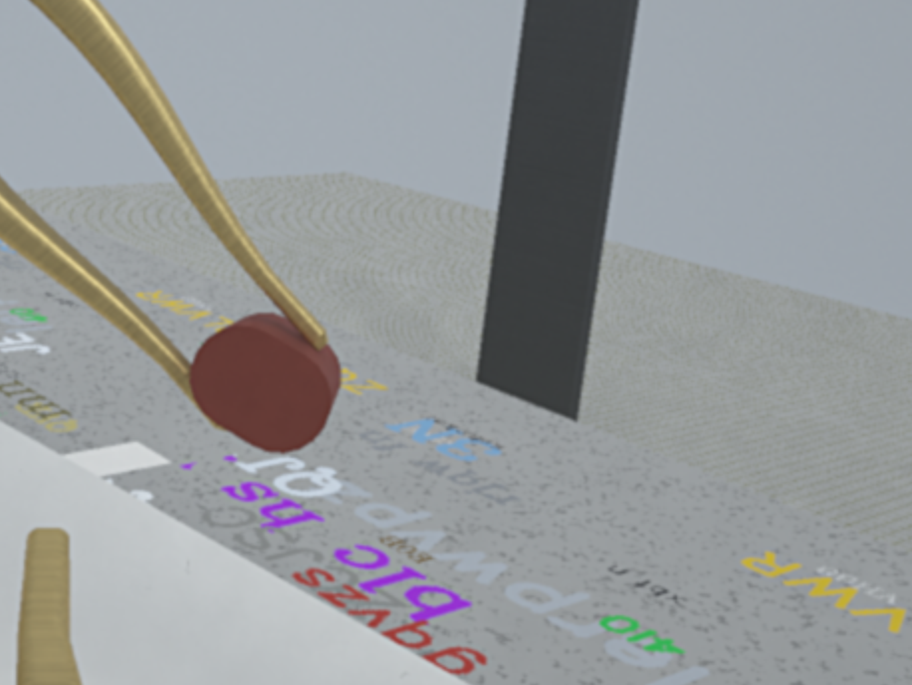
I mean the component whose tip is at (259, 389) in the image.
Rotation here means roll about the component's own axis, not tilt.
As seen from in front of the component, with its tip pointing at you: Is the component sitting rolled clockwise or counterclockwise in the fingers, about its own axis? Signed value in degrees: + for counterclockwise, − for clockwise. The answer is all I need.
18
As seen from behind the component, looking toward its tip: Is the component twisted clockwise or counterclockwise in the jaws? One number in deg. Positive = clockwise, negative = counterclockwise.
18
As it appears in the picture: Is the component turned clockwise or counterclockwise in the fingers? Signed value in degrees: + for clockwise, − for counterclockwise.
-18
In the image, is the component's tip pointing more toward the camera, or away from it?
Toward
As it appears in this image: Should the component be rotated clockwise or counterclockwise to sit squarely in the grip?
Clockwise
